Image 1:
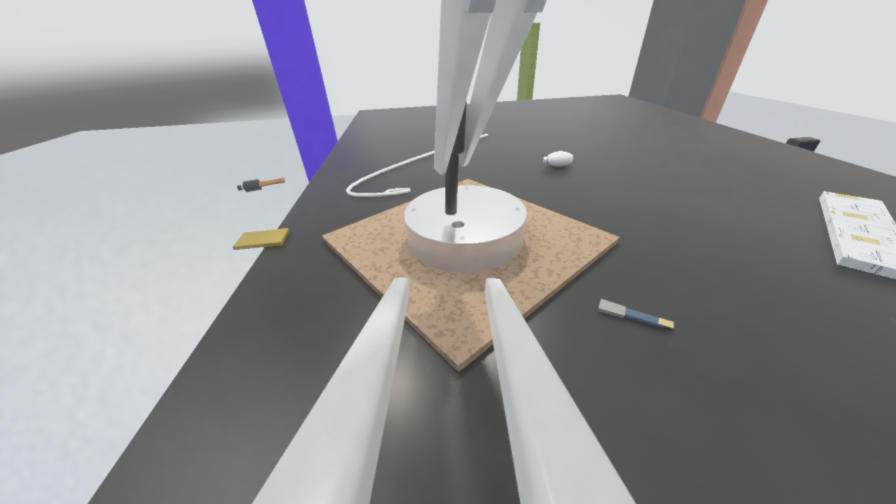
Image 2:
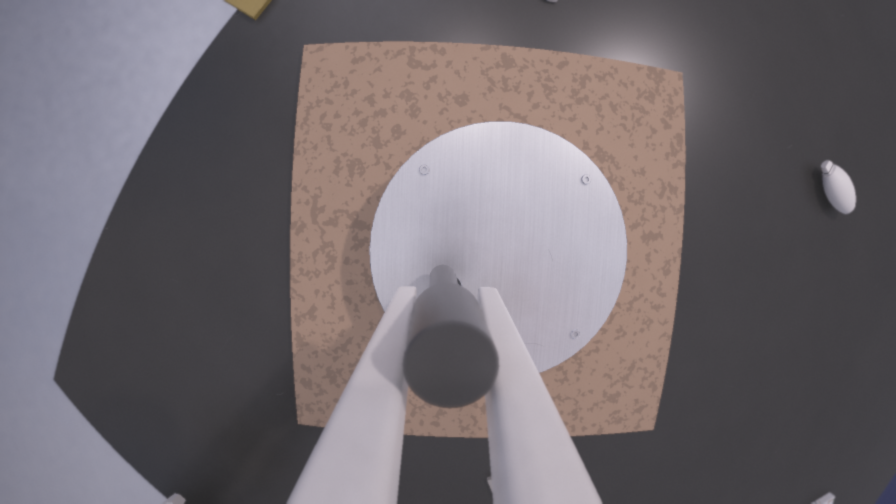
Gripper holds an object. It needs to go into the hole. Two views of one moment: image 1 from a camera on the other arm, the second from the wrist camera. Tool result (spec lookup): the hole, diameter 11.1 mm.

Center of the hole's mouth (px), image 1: (457, 224)
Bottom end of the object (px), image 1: (450, 213)
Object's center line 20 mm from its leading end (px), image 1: (451, 190)
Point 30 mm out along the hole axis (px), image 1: (457, 190)
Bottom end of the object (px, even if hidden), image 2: (442, 277)
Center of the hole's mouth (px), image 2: (448, 288)
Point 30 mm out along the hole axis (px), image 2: (448, 304)
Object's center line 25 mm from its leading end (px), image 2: (444, 292)
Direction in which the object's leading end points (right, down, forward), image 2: [-0.03, -0.14, 0.99]
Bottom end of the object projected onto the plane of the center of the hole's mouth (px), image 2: (442, 274)
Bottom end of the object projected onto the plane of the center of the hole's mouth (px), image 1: (451, 222)
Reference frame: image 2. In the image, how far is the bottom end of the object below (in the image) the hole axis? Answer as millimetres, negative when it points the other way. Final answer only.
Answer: -5.8
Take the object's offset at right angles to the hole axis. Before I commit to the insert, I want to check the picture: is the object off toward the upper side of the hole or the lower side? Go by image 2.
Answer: It's off toward the upper side in the picture.
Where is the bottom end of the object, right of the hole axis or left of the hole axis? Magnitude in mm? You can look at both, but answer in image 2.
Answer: 2.1 mm left
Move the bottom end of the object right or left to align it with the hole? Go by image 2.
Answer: Right
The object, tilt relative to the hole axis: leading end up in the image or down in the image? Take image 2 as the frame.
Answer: Up
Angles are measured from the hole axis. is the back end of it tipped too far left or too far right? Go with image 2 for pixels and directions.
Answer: right
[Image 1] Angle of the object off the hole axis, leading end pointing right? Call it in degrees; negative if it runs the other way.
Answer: -3
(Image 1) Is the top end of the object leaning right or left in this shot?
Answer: Right.
